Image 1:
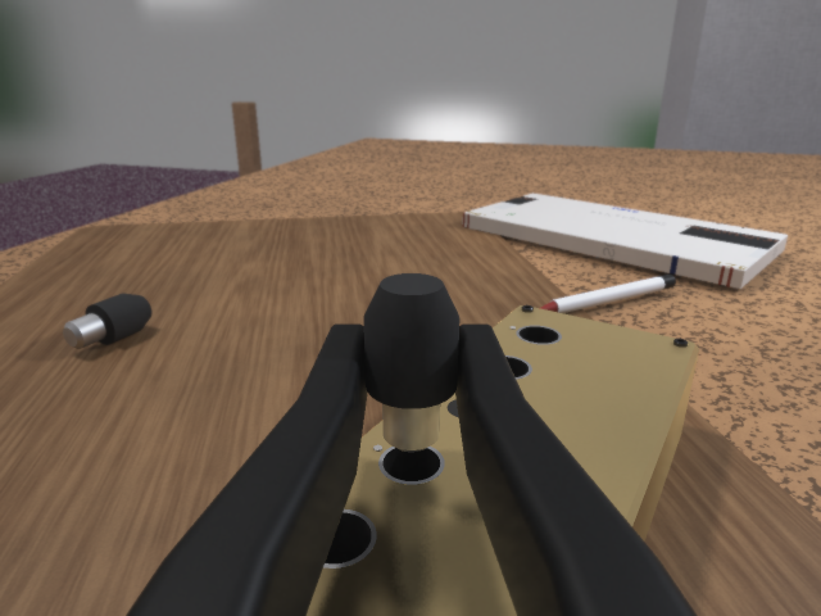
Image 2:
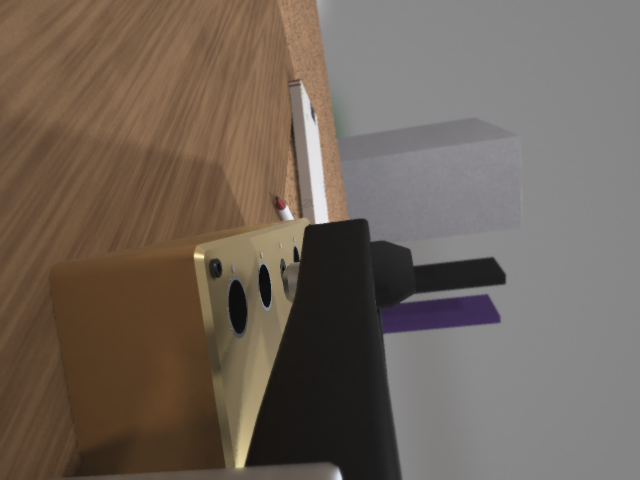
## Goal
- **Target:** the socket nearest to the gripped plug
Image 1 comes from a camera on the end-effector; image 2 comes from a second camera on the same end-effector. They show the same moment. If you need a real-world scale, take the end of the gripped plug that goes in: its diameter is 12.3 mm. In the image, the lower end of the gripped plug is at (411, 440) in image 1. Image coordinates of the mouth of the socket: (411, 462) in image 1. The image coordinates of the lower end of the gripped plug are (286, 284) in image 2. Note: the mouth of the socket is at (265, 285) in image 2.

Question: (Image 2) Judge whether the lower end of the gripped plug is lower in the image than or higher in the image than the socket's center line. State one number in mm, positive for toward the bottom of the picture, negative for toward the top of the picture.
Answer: 0.4

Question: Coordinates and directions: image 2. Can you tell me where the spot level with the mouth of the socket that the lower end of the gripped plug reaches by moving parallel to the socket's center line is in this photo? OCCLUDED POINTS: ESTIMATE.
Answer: (264, 287)

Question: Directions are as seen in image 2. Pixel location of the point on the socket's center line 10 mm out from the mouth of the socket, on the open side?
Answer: (298, 282)

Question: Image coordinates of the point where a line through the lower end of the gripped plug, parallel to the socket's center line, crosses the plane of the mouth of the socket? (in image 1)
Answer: (411, 464)

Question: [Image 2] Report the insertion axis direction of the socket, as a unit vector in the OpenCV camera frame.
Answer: [-0.98, 0.12, 0.13]

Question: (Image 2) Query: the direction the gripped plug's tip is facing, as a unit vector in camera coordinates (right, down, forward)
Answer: [-0.98, 0.12, 0.13]

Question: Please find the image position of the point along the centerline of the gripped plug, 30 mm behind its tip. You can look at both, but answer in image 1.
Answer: (411, 313)

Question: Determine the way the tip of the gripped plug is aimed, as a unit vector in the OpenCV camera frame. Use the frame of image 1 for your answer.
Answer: [0.00, 0.92, 0.38]

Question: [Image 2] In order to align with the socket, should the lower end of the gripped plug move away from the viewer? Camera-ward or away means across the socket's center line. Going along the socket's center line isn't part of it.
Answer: Yes

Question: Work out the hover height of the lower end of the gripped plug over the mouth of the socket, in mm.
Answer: 6.5 mm

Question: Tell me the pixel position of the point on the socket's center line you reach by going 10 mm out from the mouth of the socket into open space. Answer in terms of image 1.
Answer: (411, 424)

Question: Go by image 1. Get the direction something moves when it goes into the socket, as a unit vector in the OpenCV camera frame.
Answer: [0.00, 0.92, 0.38]

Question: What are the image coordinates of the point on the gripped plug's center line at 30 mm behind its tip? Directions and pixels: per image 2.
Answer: (390, 273)
